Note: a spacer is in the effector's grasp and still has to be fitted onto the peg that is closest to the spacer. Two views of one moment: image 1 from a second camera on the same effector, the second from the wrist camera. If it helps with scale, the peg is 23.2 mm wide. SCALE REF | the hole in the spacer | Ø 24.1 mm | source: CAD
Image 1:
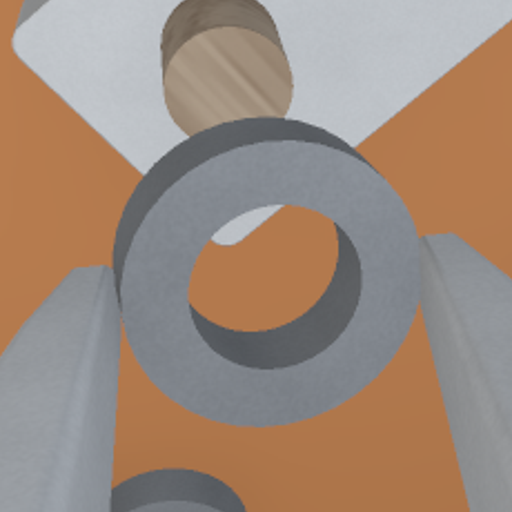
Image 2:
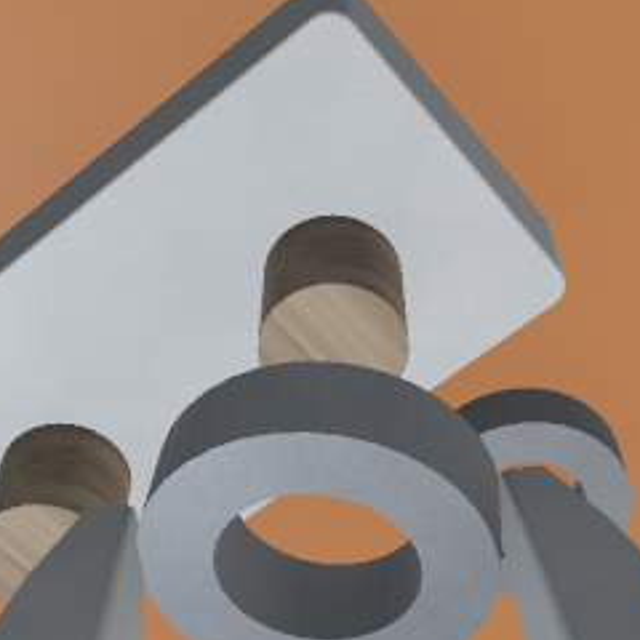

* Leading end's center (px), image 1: (258, 255)

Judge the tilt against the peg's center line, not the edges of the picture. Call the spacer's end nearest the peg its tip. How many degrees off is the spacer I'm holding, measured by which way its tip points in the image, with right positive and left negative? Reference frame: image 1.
-7.3°
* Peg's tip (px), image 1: (229, 88)
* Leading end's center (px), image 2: (329, 495)
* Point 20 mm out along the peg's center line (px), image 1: (237, 132)
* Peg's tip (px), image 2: (333, 350)
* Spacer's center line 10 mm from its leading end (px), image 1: (272, 281)
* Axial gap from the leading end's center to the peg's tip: 48.2 mm
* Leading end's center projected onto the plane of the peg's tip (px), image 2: (329, 306)

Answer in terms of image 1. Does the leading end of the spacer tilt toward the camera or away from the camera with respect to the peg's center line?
Away

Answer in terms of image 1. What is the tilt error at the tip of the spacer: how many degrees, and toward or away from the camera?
6.3° away from the camera

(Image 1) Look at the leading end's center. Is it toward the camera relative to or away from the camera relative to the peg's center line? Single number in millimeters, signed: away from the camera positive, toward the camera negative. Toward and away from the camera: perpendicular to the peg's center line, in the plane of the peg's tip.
+7.7
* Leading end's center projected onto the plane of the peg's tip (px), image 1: (233, 128)
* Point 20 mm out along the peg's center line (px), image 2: (334, 421)
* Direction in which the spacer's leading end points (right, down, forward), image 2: [0.05, -0.63, 0.77]
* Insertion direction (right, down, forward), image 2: [-0.06, -0.53, 0.84]

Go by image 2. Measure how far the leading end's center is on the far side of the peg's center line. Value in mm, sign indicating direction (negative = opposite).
-7.7

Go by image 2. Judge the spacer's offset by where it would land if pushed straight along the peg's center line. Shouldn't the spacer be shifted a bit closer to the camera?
No

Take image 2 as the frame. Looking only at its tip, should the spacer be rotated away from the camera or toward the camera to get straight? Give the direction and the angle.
Away from the camera, 7.3°

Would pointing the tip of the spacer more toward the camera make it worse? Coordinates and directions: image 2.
Yes
